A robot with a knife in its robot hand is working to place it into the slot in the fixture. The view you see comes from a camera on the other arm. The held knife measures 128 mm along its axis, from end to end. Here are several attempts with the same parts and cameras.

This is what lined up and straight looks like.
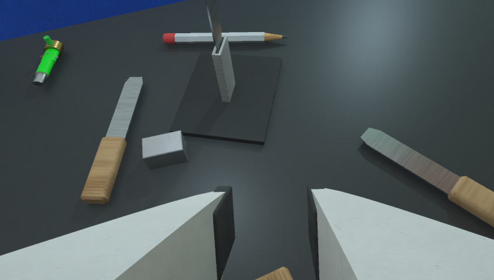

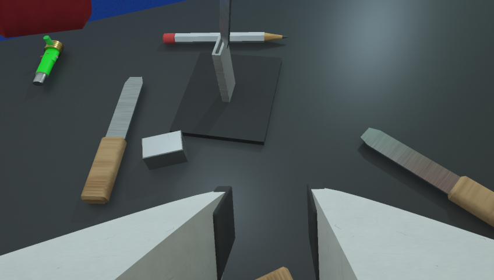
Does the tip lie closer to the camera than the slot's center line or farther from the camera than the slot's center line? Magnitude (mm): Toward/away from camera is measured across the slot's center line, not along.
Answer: Closer, 2.7 mm

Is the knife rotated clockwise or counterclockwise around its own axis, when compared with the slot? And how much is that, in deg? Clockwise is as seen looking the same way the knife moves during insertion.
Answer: Counterclockwise, 35°
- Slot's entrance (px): (219, 44)
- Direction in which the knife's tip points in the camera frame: [-0.07, 0.54, 0.84]
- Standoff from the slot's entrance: 2.9 mm

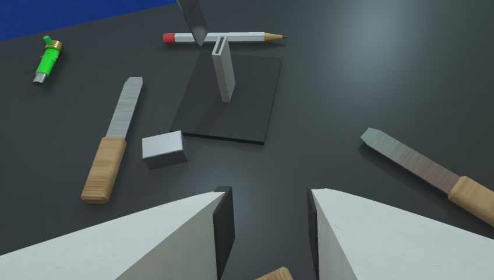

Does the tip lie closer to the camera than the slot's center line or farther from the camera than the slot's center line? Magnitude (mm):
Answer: Farther, 4.5 mm

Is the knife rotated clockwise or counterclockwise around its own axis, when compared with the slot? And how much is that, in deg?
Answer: Clockwise, 12°
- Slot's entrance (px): (219, 44)
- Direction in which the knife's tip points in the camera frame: [0.14, 0.34, 0.93]
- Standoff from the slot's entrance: 3.9 mm

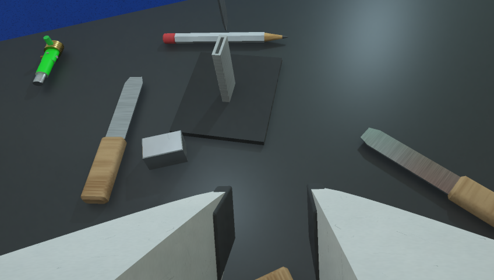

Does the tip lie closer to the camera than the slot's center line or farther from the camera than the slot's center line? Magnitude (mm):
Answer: Farther, 2.2 mm

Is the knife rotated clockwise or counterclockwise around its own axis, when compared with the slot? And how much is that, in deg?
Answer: Counterclockwise, 9°
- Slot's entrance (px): (219, 44)
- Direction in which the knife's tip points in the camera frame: [0.14, 0.64, 0.75]
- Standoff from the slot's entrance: 14.0 mm

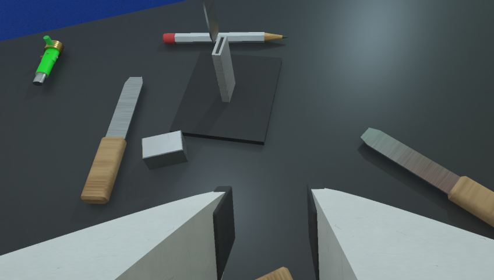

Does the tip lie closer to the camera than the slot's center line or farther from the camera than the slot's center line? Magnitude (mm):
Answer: Farther, 1.7 mm

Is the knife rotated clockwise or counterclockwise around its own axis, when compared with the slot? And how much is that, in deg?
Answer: Clockwise, 1°
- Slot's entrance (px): (219, 44)
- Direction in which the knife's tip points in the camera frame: [0.09, 0.57, 0.82]
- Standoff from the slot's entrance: 5.1 mm

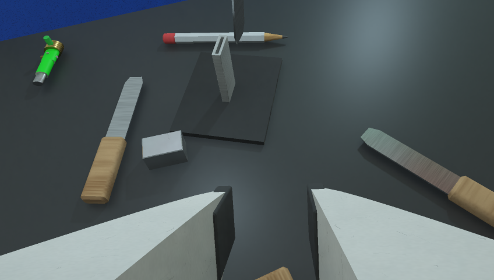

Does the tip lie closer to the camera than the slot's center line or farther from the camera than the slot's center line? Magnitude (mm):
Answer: Closer, 4.8 mm

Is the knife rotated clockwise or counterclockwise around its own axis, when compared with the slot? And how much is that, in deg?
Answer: Clockwise, 8°
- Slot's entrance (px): (219, 44)
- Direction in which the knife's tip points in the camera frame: [0.02, 0.50, 0.87]
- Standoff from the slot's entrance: 6.5 mm

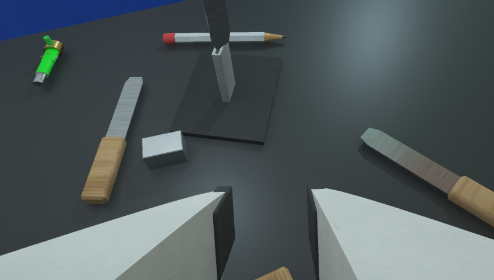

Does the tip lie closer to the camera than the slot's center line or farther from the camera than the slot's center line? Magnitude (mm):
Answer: Closer, 5.1 mm

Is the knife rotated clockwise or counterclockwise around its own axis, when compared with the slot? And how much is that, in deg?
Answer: Clockwise, 34°
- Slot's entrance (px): (219, 44)
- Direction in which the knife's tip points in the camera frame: [0.10, 0.57, 0.81]
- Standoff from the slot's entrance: 2.5 mm

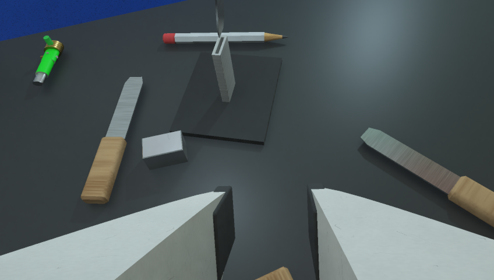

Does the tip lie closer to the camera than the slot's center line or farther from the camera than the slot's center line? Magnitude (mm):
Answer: Closer, 1.2 mm

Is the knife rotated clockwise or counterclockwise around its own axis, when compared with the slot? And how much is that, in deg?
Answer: Counterclockwise, 1°
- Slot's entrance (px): (219, 44)
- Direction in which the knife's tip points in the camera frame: [-0.02, 0.57, 0.82]
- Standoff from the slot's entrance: 11.6 mm
